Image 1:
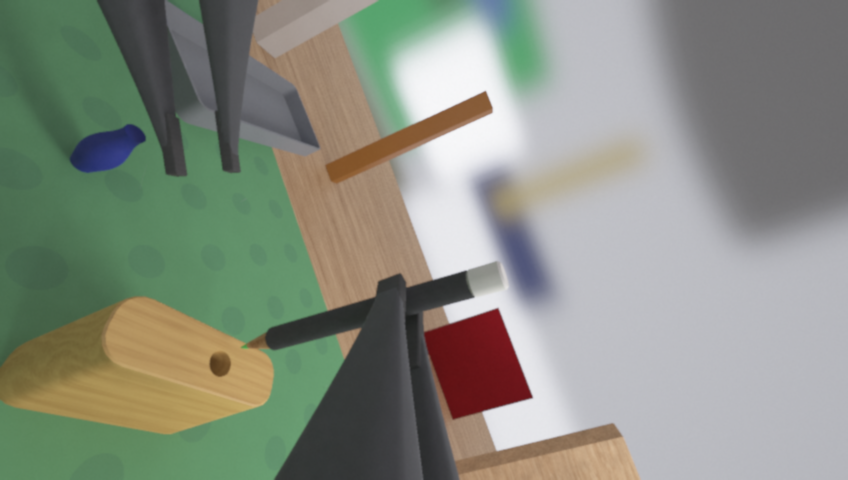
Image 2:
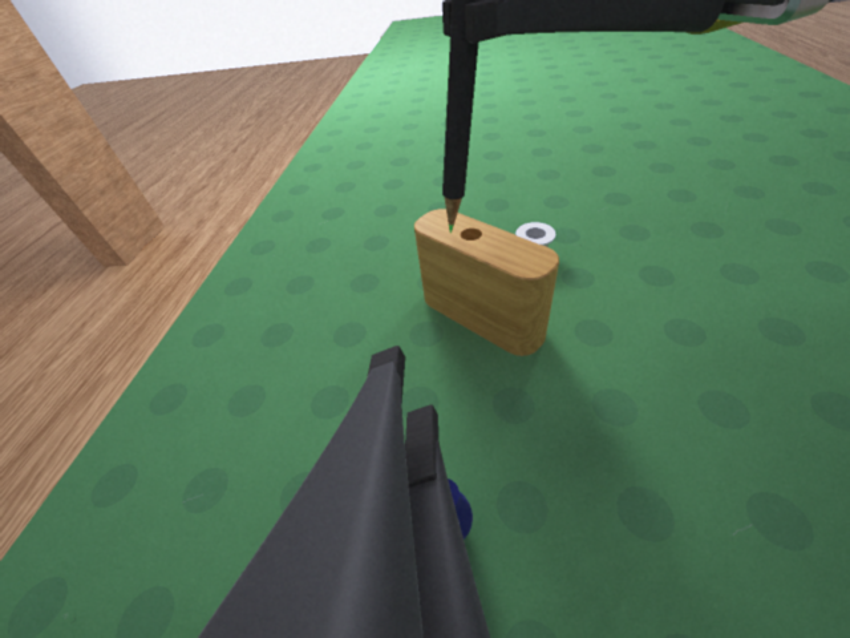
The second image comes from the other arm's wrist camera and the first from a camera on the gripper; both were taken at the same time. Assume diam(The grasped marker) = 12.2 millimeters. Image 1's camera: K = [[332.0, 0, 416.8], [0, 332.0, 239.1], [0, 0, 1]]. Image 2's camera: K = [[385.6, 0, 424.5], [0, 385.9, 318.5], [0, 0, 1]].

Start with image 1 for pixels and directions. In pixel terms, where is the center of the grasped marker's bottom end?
(241, 347)

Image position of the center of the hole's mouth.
(220, 363)

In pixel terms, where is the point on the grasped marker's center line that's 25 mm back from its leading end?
(277, 337)

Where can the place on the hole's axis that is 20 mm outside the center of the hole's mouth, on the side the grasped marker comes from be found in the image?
(252, 352)

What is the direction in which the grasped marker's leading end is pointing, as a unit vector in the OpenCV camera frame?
[-0.90, 0.31, 0.32]

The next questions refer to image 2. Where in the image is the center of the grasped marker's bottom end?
(450, 232)

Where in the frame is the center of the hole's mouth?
(471, 234)

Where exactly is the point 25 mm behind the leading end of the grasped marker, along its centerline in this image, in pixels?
(453, 191)

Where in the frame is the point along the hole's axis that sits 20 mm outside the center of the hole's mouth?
(470, 203)

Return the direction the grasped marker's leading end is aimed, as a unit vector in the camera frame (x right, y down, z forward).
[-0.02, 0.72, 0.69]

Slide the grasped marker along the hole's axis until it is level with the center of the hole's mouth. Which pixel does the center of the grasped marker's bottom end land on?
(451, 238)

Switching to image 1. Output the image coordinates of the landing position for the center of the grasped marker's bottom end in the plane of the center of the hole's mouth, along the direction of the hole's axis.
(235, 349)

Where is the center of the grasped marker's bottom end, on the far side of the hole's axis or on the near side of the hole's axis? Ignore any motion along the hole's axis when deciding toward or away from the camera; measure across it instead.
far side

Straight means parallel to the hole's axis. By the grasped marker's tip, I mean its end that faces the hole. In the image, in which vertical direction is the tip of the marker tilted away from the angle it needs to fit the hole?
Up

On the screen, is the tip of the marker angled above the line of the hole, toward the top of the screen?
Yes

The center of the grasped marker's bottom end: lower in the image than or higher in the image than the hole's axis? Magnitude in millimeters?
4.1 mm higher

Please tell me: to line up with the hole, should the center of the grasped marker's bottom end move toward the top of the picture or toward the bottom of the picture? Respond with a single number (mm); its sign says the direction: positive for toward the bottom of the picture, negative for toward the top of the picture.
4.1

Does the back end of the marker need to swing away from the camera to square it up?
Yes

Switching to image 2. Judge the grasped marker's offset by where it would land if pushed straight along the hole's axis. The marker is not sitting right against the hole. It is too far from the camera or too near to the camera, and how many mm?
Too near to the camera, by 2.9 mm.

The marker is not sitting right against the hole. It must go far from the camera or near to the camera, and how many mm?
Far from the camera, by 2.9 mm.
